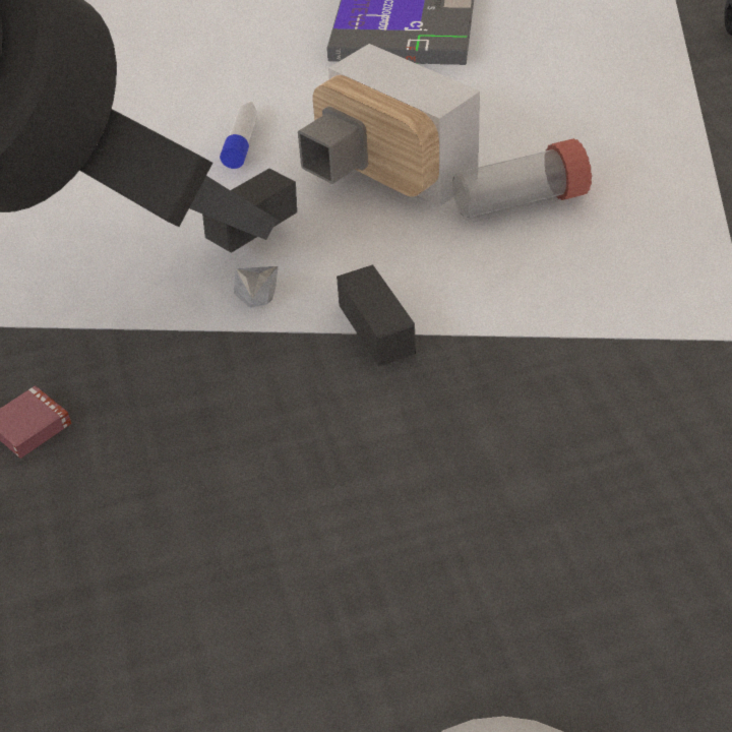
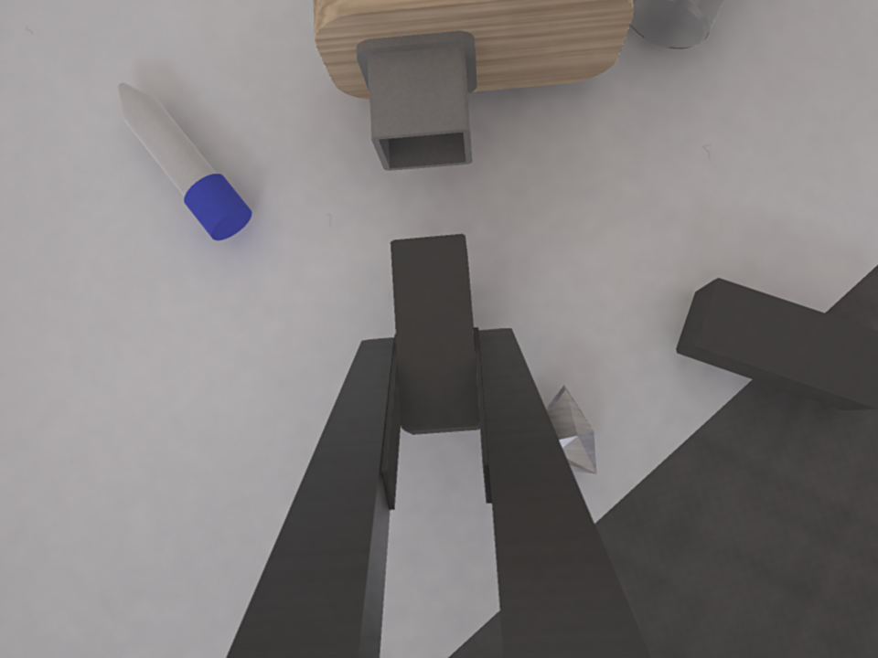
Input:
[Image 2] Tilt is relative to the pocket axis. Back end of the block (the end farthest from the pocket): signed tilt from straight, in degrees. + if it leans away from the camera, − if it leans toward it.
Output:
-4°
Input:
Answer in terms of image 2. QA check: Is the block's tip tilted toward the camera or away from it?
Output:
The tip is tilted 4° away from the camera.
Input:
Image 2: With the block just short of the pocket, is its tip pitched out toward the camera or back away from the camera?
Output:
Back away from the camera
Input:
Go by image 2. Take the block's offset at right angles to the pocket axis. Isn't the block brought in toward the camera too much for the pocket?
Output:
No
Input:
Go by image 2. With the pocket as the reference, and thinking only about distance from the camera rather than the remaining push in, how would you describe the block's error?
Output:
Further from the camera than the target
